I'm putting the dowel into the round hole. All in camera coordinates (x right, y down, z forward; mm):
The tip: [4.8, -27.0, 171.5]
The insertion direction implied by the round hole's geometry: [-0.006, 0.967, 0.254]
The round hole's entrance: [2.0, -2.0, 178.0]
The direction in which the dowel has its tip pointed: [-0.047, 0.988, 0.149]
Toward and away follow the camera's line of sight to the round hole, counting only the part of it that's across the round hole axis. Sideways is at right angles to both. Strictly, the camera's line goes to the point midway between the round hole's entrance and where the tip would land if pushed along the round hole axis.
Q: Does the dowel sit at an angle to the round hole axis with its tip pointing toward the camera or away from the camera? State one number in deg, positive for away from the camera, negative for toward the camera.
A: -6
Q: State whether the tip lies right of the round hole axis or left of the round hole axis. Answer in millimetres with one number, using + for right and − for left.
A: 2.7
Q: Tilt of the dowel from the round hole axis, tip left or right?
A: Left
